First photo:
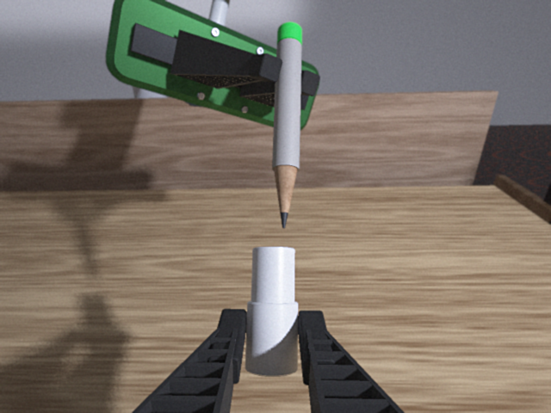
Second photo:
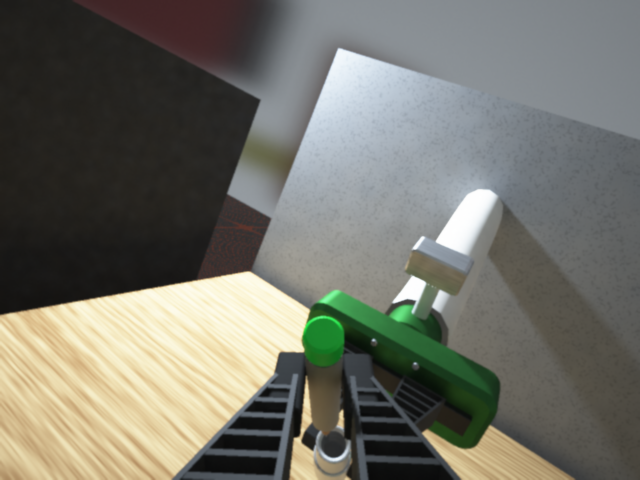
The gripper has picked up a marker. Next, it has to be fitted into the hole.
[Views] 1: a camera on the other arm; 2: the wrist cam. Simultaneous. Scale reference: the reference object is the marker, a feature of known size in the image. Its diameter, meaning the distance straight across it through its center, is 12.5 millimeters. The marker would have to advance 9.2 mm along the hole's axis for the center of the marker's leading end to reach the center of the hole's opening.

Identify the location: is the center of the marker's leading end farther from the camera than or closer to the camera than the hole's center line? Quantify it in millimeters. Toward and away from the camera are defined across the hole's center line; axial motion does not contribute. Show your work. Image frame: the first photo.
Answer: The first photo: leading end at (283, 228), hole at (273, 248)
The second photo: leading end at (325, 435), hole at (333, 443)
Let g be the gap along the axis, d the offset away from the first photo's camera, and s the offset to the right in the first photo
s ≈ 4.3 mm
In the first photo it looks 9.1 mm out along the axis: 1.0 g - 0.09 d = 9.1
In the second photo it looks 3.2 mm out along the axis: 0.25 g - 0.87 d + 0.42 s = 3.2
Solving: g = 9.2 mm, d = 1.0 mm
Answer: 1.0 mm farther
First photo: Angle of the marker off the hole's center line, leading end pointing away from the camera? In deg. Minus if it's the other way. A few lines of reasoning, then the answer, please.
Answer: Leading end at (283, 228)
50 mm back along its center line: (286, 123)
If it were straight, that would be at (285, 123)
The difference has a component of 0.7 px farther from the camera
At about 0.98 px/mm, that's 0.7 / 0.98 = 0.7 mm
Its tail end leans asin(0.7 / 50) = 1° that way, so its leading end points closer to the camera
Answer: -1
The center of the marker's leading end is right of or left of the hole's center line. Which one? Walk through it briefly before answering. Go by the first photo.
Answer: Leading end at (283, 228), hole at (273, 248)
Gap along the axis ≈ 9.2 mm
Pushed straight in, it lands at (283, 249)
Its miss has a component of 9.9 px right
Scale that way ≈ 2.31 px/mm
Offset = 9.9 / 2.31 = 4.3 mm
Answer: right
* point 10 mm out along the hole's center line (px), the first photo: (274, 225)
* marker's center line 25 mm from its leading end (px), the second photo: (325, 418)
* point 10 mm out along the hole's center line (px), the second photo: (334, 437)
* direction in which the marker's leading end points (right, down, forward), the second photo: [0.02, 0.67, 0.74]
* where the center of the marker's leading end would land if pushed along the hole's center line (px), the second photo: (325, 440)
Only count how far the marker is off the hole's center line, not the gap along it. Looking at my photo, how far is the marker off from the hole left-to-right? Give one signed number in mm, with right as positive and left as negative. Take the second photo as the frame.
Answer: -4.1 mm
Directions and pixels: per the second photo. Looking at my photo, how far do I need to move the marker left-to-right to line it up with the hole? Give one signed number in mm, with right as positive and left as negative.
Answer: +4.1 mm
